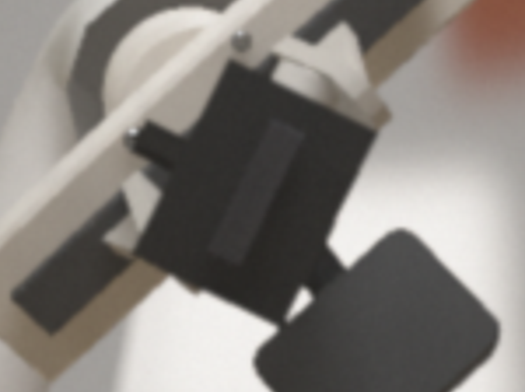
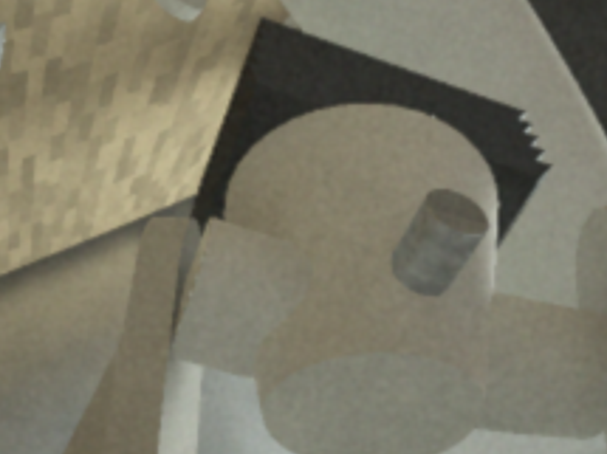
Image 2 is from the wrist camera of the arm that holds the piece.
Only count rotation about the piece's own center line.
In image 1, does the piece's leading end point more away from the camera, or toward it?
Toward
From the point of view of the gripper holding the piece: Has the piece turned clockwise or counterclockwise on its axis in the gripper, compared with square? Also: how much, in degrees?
21° clockwise
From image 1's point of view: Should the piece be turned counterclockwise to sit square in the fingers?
No
